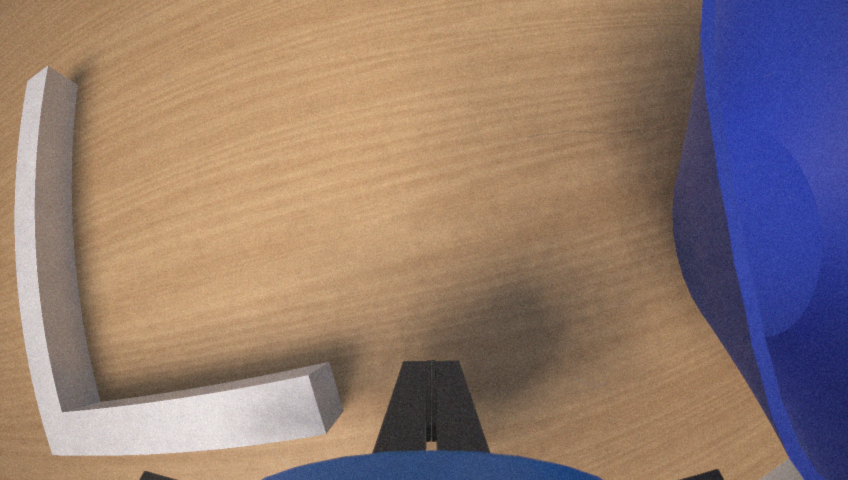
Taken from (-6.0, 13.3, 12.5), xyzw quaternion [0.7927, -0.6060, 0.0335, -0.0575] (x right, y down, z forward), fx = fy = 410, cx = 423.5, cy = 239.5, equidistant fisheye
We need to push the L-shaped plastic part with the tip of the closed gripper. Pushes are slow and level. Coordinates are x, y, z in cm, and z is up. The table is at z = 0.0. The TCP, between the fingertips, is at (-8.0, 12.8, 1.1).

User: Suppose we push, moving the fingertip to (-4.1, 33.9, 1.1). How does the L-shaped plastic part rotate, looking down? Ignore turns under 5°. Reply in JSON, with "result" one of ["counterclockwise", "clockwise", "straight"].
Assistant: {"result": "counterclockwise"}

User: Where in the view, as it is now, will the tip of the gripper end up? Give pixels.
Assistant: (28, 124)

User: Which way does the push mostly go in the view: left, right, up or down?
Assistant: left

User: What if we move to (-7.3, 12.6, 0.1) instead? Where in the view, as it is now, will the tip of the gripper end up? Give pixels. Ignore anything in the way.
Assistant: (442, 344)

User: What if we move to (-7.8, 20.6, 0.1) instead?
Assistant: (208, 283)

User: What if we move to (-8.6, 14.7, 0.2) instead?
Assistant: (363, 363)
